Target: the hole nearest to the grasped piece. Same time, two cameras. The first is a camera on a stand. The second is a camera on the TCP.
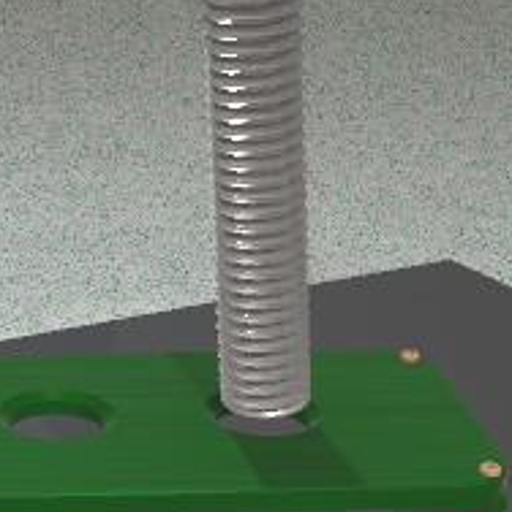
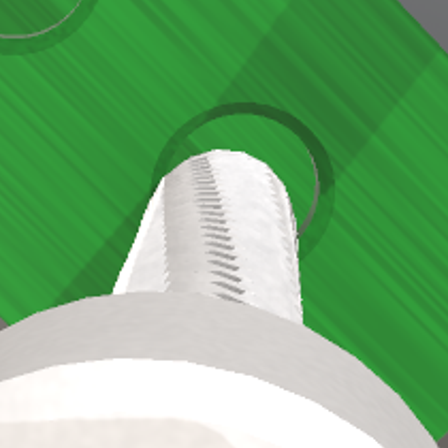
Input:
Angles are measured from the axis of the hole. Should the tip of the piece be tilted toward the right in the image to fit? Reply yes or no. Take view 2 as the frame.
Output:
no
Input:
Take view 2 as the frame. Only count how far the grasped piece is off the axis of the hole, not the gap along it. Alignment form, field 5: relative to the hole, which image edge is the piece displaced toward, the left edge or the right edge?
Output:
Left edge
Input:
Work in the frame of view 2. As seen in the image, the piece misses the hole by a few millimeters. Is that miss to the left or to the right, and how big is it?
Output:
To the left, 3.8 mm
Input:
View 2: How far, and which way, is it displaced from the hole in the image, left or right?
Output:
3.8 mm left
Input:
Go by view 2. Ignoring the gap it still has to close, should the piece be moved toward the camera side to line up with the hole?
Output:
Yes
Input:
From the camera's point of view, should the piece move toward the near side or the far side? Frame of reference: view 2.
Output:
Toward the near side.
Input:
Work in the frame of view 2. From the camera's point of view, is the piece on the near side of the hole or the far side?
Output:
The far side.
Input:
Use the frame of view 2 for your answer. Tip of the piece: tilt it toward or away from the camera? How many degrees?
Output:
Toward, 4.1°
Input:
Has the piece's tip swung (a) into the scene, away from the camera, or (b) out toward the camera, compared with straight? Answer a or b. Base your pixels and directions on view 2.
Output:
a
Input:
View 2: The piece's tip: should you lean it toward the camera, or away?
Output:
toward
